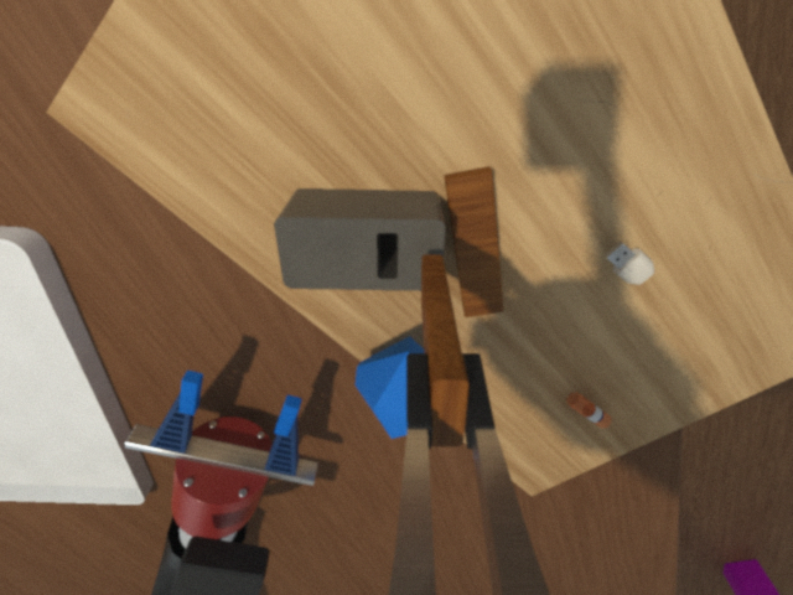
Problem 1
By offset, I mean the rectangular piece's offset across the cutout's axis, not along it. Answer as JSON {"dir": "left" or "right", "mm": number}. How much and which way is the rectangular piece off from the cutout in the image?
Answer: {"dir": "right", "mm": 21.2}
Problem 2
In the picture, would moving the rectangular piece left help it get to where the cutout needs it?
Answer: Yes
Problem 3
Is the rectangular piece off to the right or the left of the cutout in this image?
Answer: The right
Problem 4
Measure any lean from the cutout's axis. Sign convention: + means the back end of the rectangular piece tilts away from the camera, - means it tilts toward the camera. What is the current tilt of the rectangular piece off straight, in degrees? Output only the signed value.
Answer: -5
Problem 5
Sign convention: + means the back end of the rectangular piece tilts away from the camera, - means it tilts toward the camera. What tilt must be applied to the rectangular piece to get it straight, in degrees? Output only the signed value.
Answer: +5
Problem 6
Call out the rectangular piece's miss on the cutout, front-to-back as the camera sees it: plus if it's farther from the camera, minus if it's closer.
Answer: +5.8 mm
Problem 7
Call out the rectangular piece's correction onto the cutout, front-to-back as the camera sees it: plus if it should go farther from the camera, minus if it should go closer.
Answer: -5.8 mm
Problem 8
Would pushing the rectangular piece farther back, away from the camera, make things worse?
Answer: Yes
